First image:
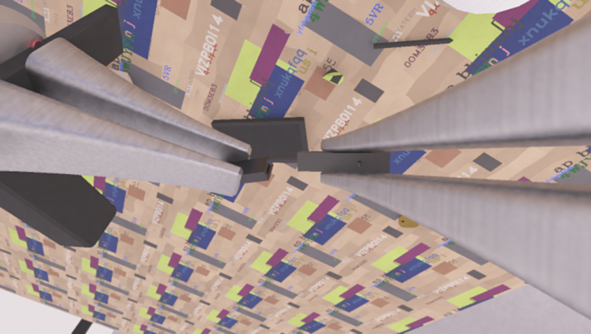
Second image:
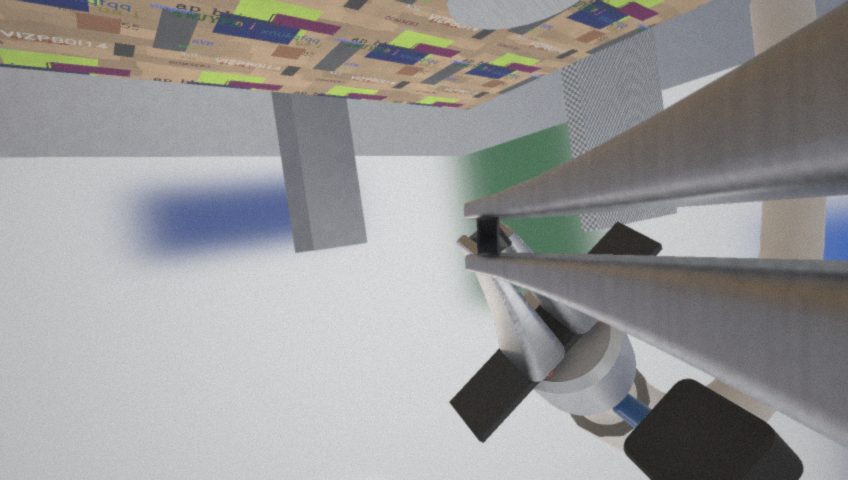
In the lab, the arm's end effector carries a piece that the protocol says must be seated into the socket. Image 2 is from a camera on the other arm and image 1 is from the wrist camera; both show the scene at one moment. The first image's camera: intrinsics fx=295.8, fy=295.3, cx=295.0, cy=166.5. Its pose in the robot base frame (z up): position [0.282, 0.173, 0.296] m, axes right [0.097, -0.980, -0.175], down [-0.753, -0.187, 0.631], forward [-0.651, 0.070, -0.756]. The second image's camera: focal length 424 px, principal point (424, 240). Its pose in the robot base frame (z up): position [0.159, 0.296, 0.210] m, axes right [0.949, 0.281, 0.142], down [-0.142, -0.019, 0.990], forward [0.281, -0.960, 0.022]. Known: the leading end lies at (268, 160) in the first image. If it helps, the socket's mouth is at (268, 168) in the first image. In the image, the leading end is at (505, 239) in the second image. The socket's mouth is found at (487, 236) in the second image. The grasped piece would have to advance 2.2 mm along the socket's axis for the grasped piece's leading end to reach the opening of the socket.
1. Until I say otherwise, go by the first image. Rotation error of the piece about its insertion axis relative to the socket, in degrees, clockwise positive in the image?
+39

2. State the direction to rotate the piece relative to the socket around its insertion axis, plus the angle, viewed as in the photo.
counterclockwise, 39°

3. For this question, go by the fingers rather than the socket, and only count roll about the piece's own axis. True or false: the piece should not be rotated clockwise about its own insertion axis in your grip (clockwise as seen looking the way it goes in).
False

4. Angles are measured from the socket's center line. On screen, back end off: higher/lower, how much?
Lower, 9°

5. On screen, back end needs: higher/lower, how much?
Higher, 9°

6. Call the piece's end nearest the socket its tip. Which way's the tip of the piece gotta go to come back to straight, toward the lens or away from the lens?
Away

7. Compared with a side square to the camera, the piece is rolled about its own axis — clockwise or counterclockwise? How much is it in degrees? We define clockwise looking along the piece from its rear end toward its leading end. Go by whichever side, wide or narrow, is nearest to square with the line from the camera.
Can't tell exactly from this view: somewhere between 0° and 38° counterclockwise. I'd look again from closer, or from another side.

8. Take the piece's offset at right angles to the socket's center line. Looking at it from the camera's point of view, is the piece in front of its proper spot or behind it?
front
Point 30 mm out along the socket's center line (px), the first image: (347, 157)
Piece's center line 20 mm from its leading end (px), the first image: (322, 161)
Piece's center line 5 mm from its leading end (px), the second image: (501, 239)
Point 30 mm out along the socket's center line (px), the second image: (487, 236)
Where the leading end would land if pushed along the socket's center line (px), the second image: (505, 239)
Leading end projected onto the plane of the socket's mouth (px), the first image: (263, 161)
